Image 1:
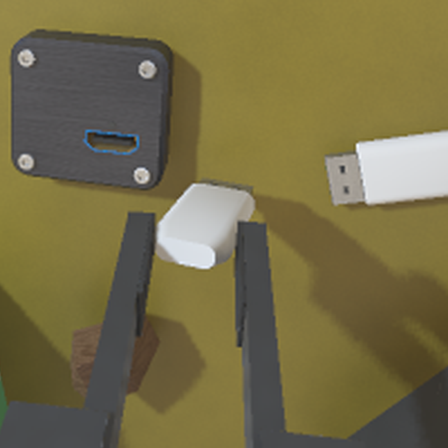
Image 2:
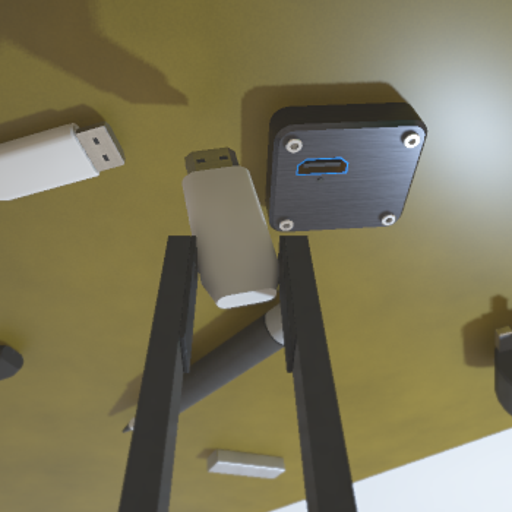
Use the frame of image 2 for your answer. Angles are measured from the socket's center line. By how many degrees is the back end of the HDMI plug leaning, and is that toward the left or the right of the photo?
6°, toward the right.
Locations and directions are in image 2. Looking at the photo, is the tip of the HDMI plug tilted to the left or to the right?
To the left.
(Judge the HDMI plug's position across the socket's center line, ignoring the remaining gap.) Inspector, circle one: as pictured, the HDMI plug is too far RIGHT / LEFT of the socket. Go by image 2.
Left
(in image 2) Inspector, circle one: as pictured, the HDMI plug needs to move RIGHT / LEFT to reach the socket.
Right
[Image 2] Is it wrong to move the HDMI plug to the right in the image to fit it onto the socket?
No
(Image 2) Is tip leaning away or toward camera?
toward
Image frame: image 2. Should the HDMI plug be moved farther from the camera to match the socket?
Yes
